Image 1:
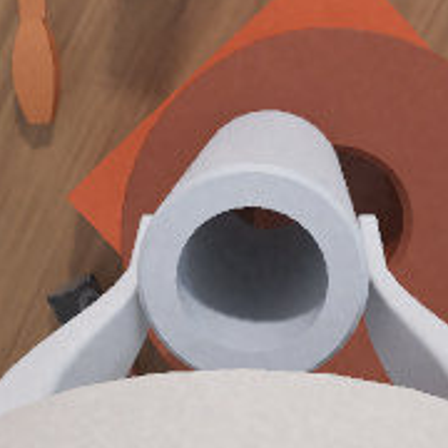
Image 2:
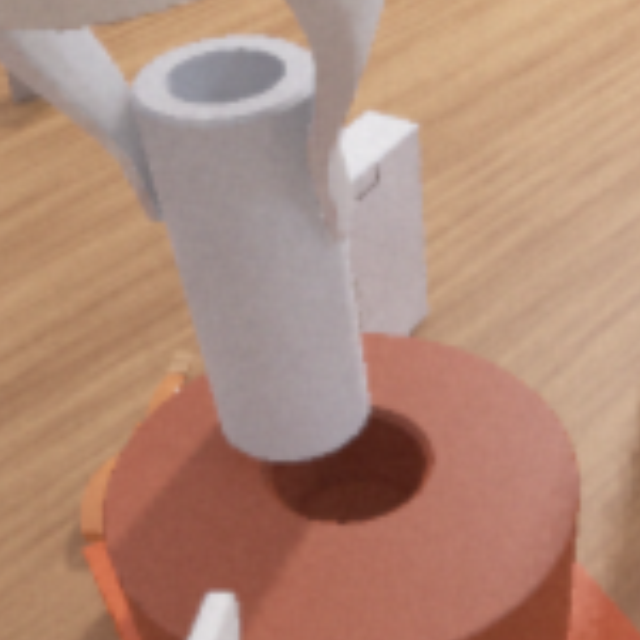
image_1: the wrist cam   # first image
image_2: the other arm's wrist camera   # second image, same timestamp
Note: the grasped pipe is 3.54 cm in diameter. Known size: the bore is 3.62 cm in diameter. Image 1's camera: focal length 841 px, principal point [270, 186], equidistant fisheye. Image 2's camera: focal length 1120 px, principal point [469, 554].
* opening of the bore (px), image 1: [333, 224]
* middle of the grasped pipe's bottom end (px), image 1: [269, 182]
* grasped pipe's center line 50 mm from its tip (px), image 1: [260, 232]
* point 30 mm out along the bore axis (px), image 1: [343, 256]
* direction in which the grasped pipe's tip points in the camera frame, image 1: [0.03, -0.19, 0.98]
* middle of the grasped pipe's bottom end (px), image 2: [295, 410]
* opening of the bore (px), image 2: [348, 461]
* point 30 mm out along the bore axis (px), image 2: [334, 358]
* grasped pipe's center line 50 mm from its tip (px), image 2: [256, 223]
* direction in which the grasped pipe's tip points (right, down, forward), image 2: [0.05, 0.67, 0.74]
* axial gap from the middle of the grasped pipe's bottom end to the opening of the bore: 3.4 mm
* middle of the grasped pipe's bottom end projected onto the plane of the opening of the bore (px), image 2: [297, 420]
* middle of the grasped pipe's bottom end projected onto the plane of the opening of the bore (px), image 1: [269, 180]
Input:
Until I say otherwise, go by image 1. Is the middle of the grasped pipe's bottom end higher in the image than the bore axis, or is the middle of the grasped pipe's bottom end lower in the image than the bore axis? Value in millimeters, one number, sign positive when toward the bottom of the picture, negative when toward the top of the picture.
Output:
-11.1
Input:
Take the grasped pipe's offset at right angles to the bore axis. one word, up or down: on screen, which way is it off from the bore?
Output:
up
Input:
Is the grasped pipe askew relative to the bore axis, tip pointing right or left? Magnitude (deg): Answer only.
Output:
right, 2°
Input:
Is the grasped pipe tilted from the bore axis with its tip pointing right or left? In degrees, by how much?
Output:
right, 2°
